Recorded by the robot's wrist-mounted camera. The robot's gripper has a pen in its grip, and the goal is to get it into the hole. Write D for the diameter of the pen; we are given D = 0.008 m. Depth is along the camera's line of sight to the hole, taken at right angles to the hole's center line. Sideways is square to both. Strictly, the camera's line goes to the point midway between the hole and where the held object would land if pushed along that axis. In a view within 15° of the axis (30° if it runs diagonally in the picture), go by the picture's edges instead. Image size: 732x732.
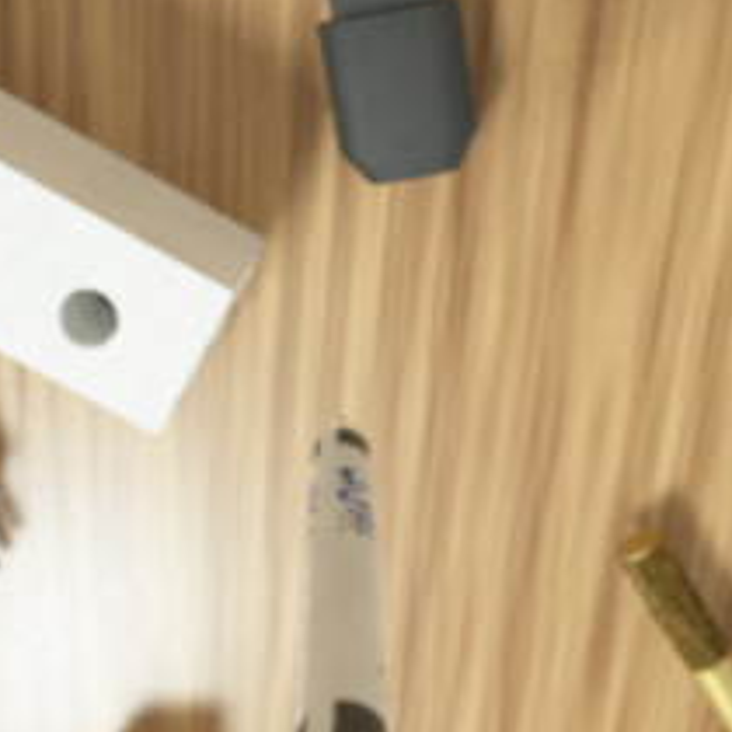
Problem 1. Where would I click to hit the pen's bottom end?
[342, 417]

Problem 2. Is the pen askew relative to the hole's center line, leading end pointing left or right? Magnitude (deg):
3° left

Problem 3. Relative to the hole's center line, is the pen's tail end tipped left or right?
Right

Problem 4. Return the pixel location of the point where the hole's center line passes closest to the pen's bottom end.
[66, 339]

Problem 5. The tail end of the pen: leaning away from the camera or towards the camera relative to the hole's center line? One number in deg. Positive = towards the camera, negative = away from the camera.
4

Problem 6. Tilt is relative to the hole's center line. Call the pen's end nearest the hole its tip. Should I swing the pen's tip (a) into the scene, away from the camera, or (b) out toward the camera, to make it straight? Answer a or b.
b

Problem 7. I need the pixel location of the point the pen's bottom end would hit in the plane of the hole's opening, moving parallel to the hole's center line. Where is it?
[348, 392]

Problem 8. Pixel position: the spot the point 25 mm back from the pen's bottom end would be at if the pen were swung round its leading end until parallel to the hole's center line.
[325, 481]

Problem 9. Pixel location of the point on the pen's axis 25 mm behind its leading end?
[342, 477]

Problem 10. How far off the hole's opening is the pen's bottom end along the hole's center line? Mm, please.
11.9 mm

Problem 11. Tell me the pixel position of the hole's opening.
[88, 318]
